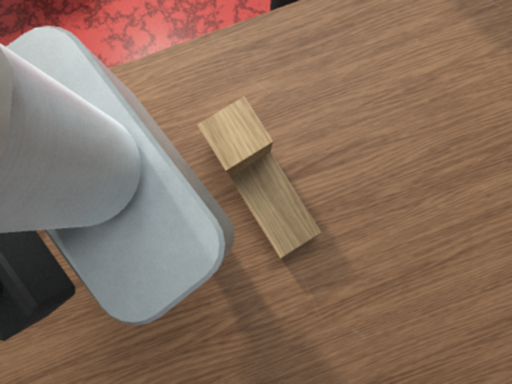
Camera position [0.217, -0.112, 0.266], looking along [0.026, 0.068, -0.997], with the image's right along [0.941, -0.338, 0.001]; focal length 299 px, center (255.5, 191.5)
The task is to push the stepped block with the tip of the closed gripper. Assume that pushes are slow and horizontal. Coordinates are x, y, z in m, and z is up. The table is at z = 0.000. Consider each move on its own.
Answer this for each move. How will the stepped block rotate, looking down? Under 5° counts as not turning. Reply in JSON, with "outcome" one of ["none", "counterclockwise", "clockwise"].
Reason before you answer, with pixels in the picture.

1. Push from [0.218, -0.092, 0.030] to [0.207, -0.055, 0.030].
Center of mass: [252, 167]
Path: [247, 189] to [219, 150]
Looking along the push, its line passes 0.014 m left of the center of mass.
Pushing on the left turns it clockwise.
Answer: {"outcome": "clockwise"}

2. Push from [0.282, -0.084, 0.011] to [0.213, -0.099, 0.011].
Center of mass: [252, 167]
Path: [315, 157] to [245, 200]
Looking along the push, its line passes 0.021 m left of the center of mass.
Pushing on the left turns it clockwise.
Answer: {"outcome": "clockwise"}

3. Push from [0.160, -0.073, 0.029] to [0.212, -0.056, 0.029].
Center of mass: [252, 167]
Path: [171, 191] to [225, 150]
Looking along the push, its line passes 0.023 m left of the center of mass.
Pushing on the left turns it clockwise.
Answer: {"outcome": "clockwise"}

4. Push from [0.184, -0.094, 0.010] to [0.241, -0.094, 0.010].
Center of mass: [252, 167]
Path: [211, 206] to [274, 184]
Looking along the push, its line passes 0.019 m right of the center of mass.
Pushing on the right turns it counterclockwise.
Answer: {"outcome": "counterclockwise"}

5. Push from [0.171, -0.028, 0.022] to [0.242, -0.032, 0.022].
Center of mass: [252, 167]
Path: [168, 136] to [251, 112]
Looking along the push, its line passes 0.044 m left of the center of mass.
Pushing on the left turns it clockwise.
Answer: {"outcome": "clockwise"}
